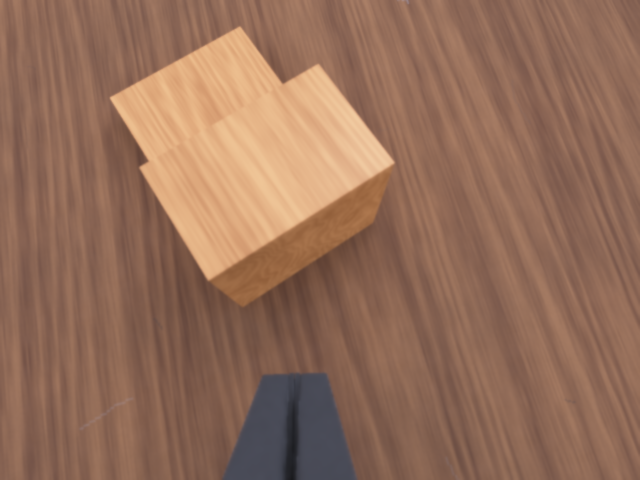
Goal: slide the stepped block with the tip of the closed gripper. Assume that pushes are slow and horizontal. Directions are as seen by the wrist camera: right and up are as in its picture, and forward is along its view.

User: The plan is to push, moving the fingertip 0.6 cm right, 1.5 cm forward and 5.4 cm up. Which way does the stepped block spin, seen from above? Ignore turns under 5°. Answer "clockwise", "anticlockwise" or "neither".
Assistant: anticlockwise

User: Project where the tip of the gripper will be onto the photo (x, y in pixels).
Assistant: (319, 169)

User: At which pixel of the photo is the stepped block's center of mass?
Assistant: (258, 177)
